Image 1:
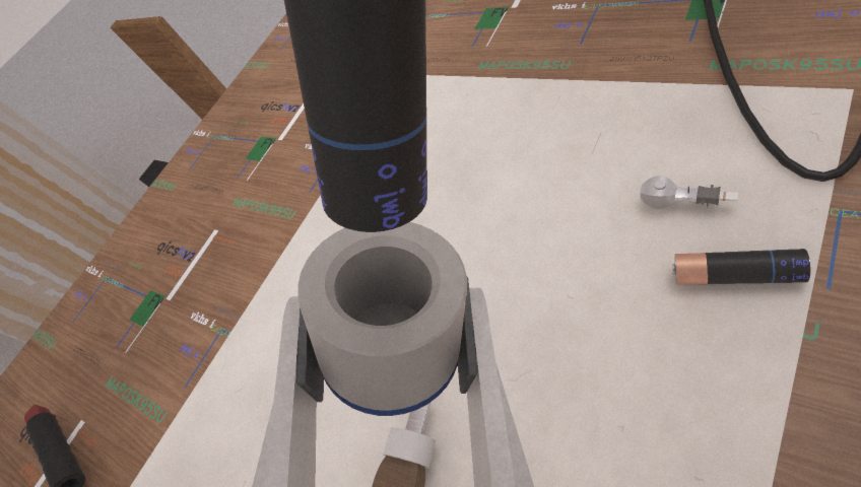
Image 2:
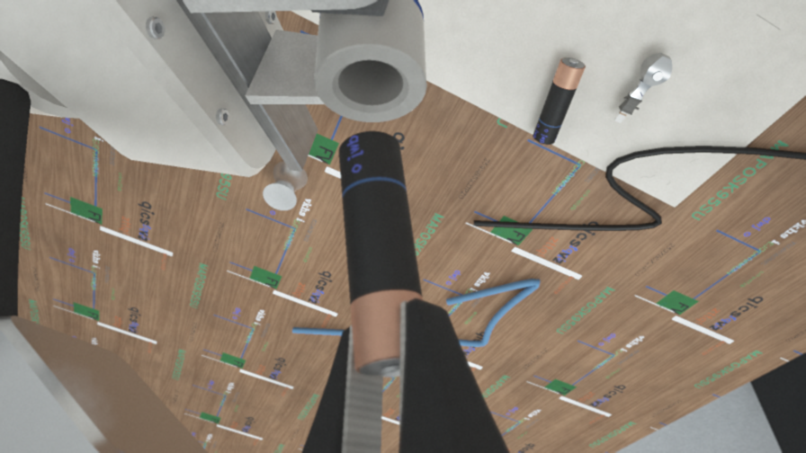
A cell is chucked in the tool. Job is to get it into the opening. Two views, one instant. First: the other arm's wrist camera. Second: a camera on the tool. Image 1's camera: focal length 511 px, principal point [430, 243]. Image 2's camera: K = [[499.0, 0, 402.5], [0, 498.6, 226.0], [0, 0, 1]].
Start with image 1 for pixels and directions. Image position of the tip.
[375, 199]
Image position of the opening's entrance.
[382, 278]
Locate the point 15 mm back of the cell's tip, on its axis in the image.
[365, 98]
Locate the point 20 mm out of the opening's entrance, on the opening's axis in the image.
[374, 190]
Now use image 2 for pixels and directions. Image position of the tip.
[369, 149]
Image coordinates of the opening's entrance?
[370, 88]
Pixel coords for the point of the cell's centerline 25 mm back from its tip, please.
[380, 246]
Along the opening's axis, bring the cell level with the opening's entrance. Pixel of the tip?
[370, 88]
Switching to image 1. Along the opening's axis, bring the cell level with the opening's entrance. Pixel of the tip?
[383, 278]
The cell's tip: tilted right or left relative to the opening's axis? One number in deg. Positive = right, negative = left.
0.0
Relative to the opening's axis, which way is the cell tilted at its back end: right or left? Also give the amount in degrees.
0.0 degrees
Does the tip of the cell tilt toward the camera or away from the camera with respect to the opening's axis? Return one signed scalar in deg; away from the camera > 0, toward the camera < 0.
-6.4
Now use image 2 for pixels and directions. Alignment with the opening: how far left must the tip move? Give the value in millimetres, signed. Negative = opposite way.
0.0
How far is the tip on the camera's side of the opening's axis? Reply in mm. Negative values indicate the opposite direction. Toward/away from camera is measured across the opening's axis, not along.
0.0
